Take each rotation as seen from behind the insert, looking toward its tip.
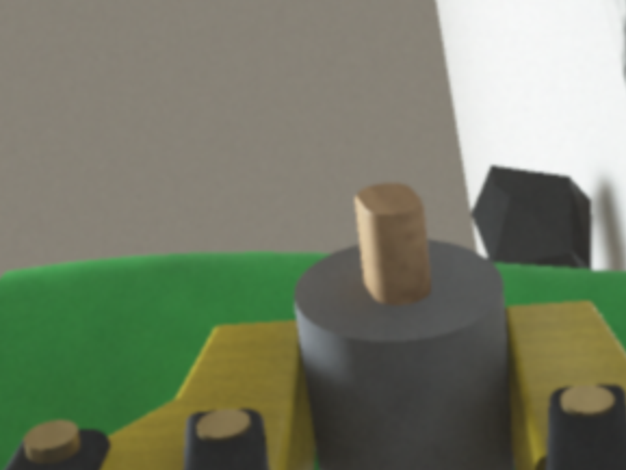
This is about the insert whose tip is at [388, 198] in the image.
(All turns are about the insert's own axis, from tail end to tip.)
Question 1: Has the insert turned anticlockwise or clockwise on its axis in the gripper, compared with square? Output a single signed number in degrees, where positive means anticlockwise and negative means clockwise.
-16

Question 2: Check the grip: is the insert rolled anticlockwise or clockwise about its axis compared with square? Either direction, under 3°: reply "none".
clockwise

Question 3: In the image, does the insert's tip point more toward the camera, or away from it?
toward
